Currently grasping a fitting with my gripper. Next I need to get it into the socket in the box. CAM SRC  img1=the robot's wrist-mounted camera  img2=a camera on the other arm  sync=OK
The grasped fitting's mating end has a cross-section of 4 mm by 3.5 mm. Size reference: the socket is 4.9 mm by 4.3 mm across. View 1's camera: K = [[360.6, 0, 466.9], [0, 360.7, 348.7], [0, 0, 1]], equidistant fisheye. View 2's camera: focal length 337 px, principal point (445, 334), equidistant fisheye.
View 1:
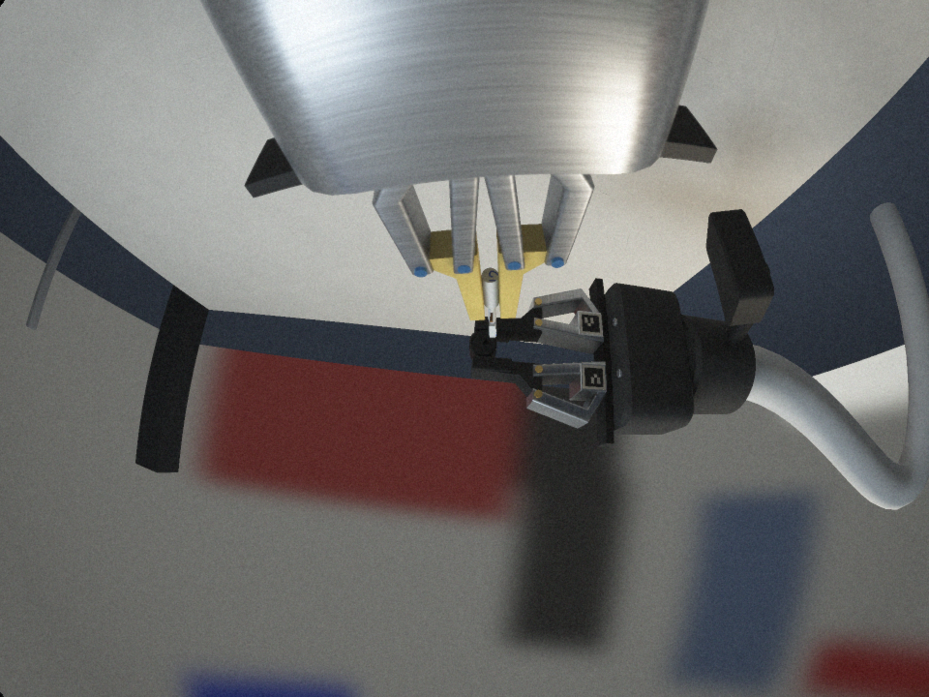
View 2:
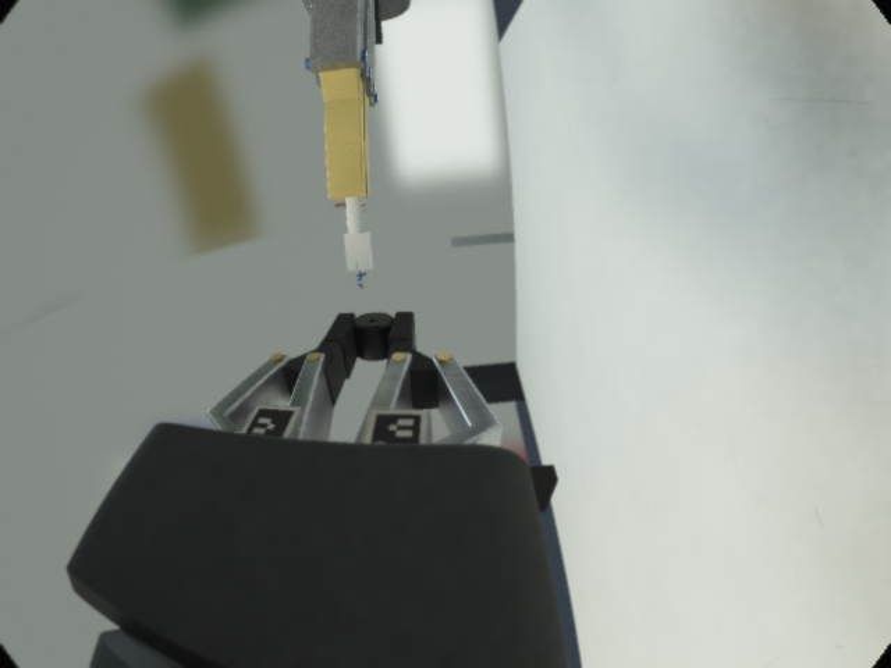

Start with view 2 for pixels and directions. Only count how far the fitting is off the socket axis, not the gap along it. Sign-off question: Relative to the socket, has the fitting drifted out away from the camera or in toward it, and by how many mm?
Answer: In toward the camera, 2.9 mm
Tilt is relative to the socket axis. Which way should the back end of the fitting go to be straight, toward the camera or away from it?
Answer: Toward the camera, by 4°.
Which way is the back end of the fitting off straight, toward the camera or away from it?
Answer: Away from the camera, by 4°.
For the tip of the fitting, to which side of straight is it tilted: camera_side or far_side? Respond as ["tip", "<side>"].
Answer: ["tip", "camera_side"]
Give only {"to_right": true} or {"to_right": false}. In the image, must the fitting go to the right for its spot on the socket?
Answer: {"to_right": true}
